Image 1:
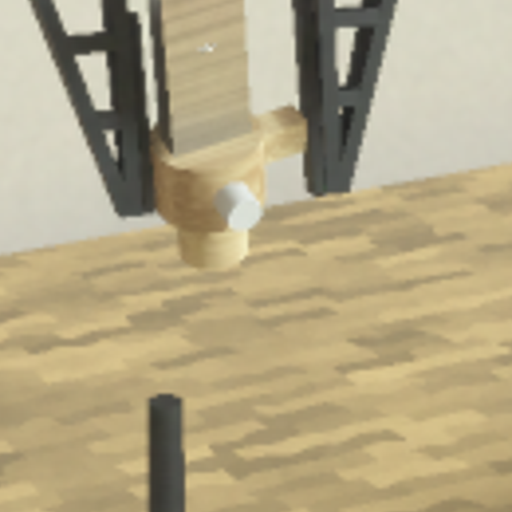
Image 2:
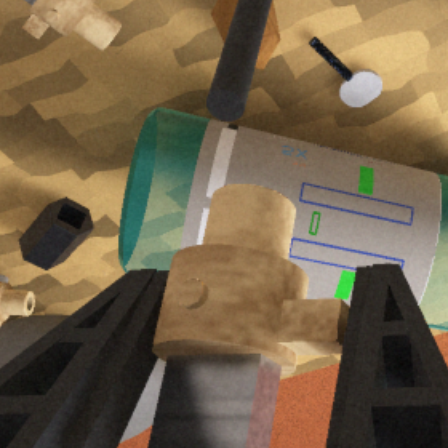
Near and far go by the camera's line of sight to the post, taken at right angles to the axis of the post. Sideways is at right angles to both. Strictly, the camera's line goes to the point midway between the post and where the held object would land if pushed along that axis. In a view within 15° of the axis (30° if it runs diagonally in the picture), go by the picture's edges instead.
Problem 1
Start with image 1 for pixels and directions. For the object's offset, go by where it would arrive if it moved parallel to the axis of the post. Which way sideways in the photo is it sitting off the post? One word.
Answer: right
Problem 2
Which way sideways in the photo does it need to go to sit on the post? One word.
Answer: left
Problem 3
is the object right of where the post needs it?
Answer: yes
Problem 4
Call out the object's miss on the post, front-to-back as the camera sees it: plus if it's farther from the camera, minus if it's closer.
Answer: +2.1 mm
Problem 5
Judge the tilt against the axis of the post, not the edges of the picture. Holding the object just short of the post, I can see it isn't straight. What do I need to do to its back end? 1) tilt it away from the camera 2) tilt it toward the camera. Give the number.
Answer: 1
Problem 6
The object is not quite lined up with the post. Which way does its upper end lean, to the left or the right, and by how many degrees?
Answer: To the left, 3.2°
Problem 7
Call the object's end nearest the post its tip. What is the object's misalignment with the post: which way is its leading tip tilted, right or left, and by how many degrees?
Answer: Right, 3.2 degrees
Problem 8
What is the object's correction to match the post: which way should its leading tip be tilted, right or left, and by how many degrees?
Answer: Left, 3.2 degrees
